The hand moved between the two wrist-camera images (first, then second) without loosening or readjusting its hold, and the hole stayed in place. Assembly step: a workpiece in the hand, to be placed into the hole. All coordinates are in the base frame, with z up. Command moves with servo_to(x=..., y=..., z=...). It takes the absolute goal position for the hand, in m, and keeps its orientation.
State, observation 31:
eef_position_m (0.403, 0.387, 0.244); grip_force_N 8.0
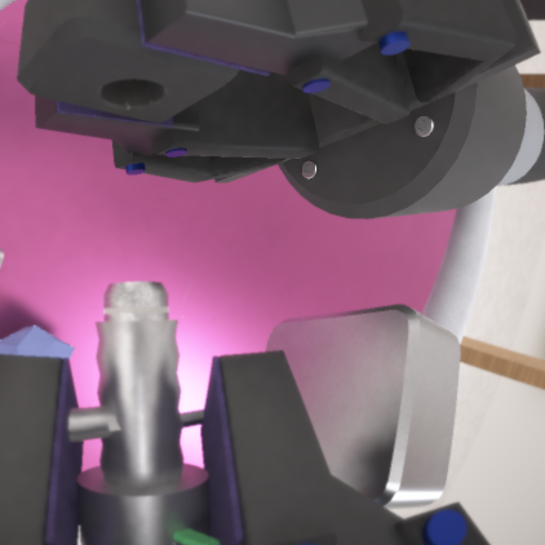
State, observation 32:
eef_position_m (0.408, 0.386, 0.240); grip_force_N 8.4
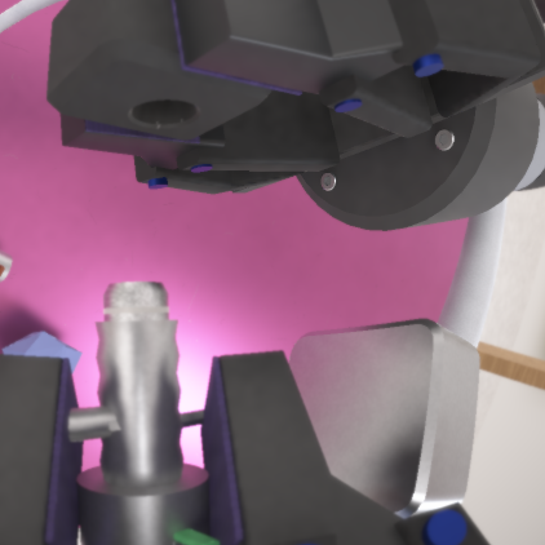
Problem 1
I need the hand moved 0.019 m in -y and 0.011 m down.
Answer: servo_to(x=0.408, y=0.367, z=0.229)
